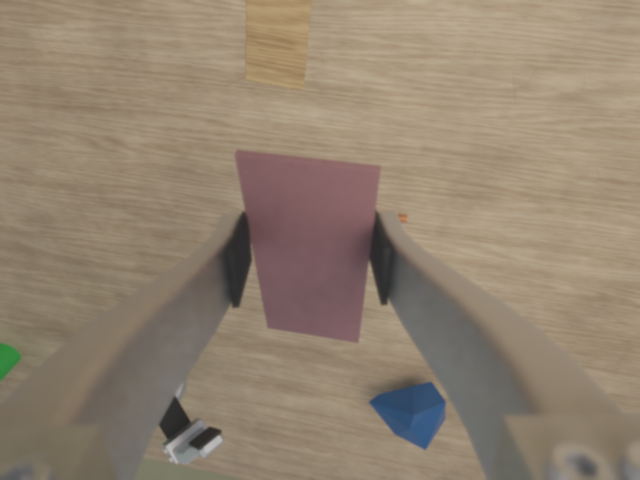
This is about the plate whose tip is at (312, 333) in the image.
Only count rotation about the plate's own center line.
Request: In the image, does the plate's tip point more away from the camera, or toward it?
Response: away
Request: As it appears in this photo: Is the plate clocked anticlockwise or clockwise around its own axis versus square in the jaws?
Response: clockwise
